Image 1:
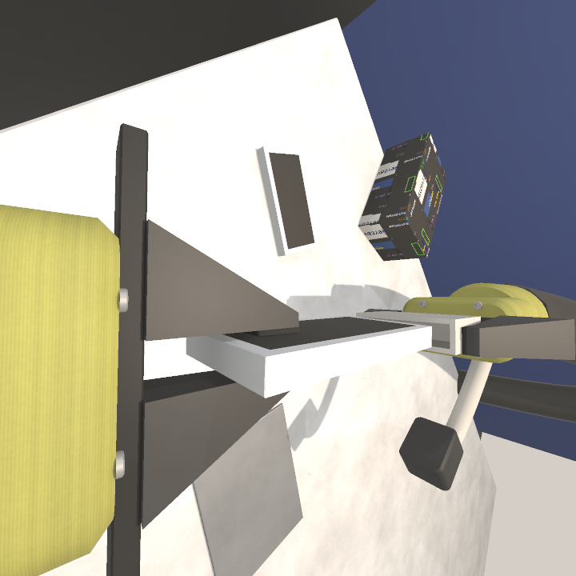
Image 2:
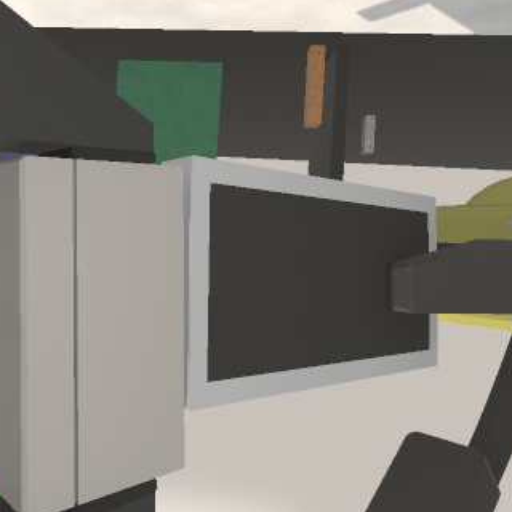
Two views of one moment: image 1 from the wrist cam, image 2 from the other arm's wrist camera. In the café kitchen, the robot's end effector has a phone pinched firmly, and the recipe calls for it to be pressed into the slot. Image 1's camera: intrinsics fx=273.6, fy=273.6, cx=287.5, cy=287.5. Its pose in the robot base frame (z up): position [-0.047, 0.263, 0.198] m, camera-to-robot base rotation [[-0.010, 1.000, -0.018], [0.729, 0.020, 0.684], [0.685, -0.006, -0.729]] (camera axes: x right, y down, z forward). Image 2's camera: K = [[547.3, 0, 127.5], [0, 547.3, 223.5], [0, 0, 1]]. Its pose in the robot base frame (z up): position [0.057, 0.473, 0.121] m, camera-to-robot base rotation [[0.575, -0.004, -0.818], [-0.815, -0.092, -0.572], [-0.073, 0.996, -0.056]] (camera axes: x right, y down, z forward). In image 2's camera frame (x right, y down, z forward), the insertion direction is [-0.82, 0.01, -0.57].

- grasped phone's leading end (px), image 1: (383,329)
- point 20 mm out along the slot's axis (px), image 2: (229,302)
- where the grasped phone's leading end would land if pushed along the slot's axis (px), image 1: (388,328)
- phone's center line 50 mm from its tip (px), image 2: (325,280)
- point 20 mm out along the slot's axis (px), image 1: (375,333)
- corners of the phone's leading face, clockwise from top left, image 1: (346,315), (432,326), (431,347), (345,331)
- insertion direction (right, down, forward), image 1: [0.79, 0.02, 0.61]
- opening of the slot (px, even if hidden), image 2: (157,311)

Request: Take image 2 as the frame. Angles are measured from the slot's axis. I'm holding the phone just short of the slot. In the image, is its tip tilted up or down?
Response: Up

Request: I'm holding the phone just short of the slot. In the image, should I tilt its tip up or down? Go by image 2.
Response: Down

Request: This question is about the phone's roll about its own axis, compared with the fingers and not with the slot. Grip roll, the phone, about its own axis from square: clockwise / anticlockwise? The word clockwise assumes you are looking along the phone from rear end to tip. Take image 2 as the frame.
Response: clockwise
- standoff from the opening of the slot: 4.6 mm
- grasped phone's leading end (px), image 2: (173,280)
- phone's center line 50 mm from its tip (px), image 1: (320,339)
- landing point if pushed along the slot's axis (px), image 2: (155,281)

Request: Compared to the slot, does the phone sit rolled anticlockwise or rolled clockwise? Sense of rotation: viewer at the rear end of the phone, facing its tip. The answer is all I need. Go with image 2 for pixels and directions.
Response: clockwise

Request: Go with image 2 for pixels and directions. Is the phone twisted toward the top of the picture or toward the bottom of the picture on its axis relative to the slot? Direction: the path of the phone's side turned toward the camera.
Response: up
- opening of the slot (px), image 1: (398,330)
